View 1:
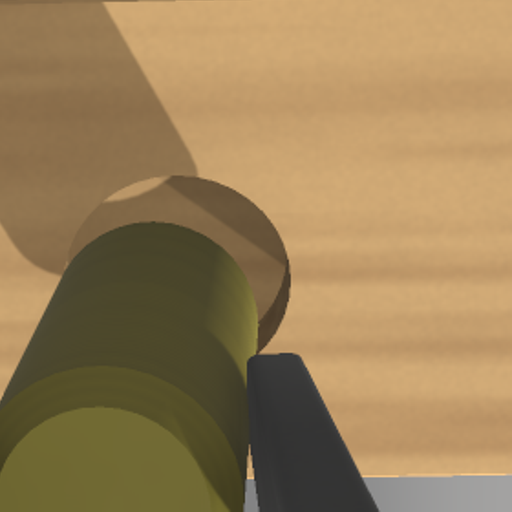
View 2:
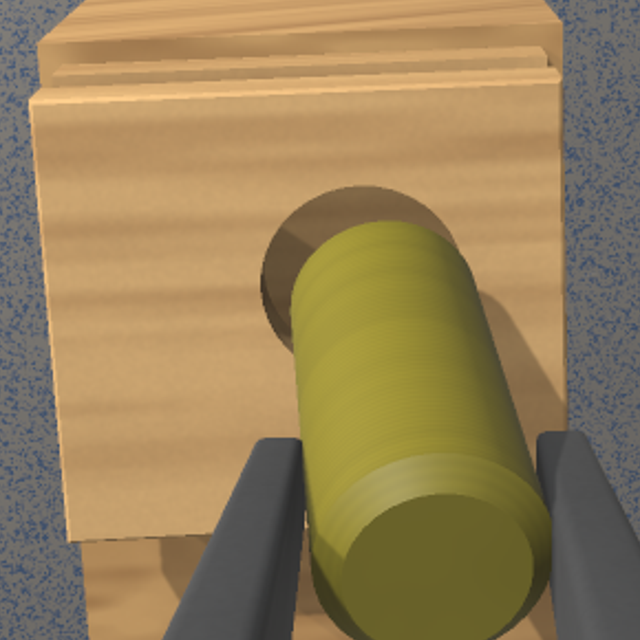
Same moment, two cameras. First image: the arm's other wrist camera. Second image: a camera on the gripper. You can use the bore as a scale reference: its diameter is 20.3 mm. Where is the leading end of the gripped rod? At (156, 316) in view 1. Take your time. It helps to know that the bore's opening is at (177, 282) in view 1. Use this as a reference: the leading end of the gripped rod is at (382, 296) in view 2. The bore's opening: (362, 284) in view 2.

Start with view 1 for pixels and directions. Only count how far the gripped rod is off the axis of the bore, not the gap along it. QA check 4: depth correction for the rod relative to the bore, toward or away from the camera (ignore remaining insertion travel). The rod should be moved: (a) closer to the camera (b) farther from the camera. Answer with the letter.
a
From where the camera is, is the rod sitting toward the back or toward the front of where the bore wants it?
back
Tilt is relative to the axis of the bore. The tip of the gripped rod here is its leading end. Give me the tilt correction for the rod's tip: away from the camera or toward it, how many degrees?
Toward the camera, 8°
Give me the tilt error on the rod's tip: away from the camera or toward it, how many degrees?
Away from the camera, 8°
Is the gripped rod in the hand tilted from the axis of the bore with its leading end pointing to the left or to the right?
Right
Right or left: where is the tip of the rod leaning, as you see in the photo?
right
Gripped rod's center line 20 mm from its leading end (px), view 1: (135, 391)
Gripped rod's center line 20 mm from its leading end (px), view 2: (404, 404)
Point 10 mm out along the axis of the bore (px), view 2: (363, 317)
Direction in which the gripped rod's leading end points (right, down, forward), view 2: [-0.12, -0.36, 0.93]
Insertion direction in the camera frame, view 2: [-0.06, -0.22, 0.97]
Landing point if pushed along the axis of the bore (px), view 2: (381, 277)
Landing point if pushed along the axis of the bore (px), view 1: (156, 288)
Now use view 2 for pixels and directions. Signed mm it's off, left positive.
-1.9 mm
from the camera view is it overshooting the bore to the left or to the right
to the right
